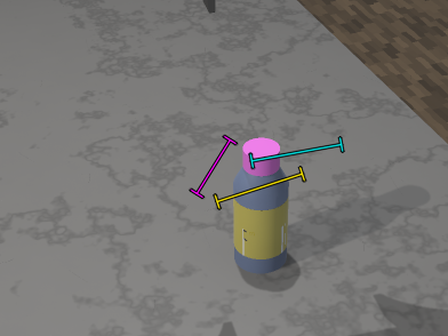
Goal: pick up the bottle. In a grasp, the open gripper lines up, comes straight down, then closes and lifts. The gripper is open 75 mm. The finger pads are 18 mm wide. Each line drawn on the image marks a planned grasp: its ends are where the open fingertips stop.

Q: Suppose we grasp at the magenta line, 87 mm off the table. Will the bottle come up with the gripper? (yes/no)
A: no
